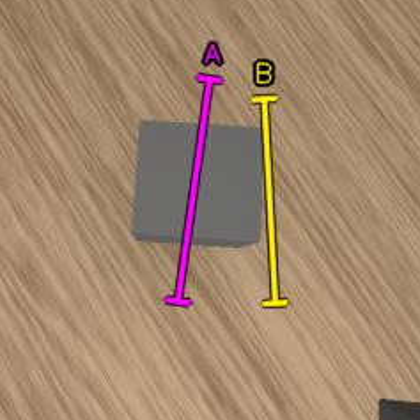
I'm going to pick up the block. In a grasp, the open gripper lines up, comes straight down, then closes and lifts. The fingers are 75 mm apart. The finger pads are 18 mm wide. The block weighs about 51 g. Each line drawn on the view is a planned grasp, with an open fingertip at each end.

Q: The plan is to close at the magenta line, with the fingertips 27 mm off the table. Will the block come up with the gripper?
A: Yes.
